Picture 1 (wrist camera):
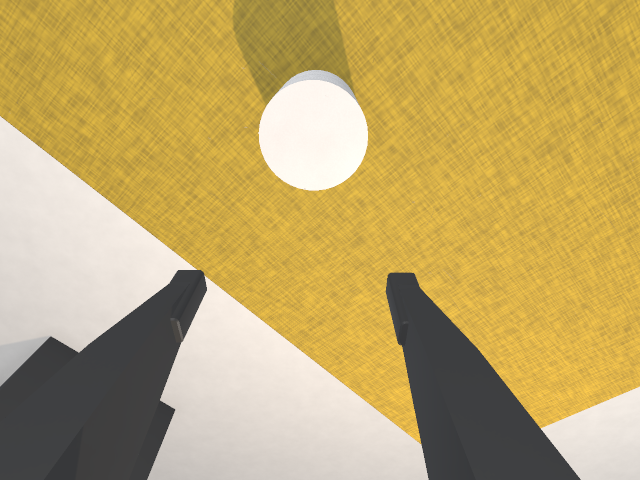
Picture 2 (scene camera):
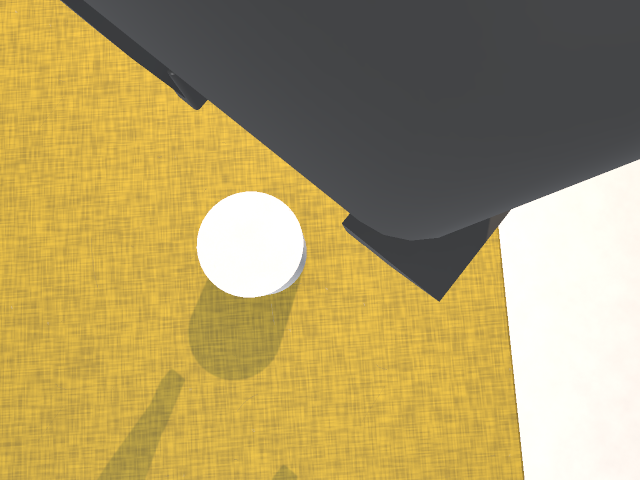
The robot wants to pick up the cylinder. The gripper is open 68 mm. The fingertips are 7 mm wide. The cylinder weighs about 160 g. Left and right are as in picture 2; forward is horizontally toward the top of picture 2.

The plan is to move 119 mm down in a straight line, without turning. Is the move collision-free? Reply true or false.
true
